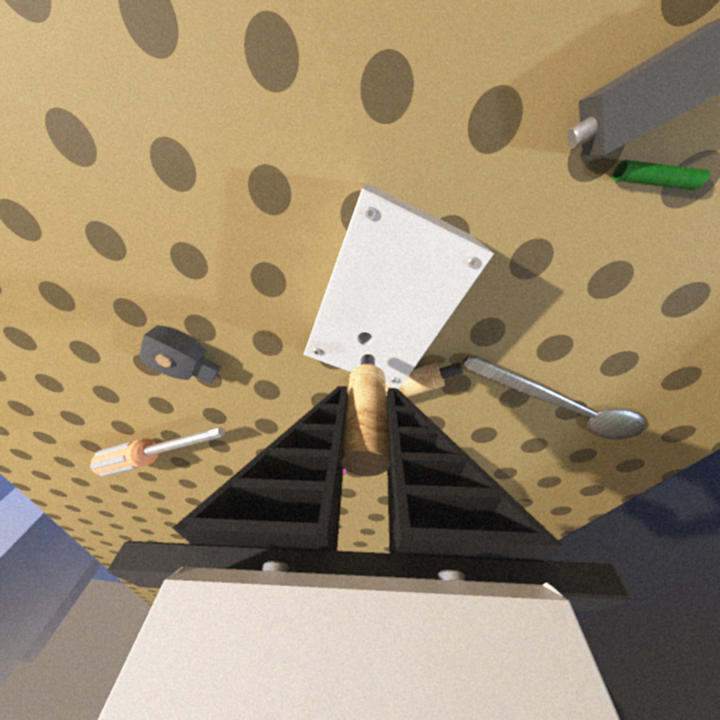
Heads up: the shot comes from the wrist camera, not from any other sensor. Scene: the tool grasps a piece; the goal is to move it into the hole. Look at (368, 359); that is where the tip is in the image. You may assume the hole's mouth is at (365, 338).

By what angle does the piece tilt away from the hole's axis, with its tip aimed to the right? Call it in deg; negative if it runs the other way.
-2
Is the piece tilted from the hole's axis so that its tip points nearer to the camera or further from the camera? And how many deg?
2° nearer
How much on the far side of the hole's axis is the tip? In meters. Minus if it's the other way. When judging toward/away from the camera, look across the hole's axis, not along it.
0.0064
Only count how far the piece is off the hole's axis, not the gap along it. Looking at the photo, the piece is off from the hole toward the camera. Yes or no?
No
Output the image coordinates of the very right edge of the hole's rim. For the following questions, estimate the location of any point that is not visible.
(373, 339)
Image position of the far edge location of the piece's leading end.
(367, 365)
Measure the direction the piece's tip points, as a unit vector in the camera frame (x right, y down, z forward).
[0.04, -0.63, 0.78]
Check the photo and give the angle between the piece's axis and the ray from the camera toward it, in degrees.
39
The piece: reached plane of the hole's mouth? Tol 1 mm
No
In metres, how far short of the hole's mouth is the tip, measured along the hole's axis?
0.0072 m
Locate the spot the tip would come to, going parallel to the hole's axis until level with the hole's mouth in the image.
(368, 350)
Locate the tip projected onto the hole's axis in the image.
(364, 347)
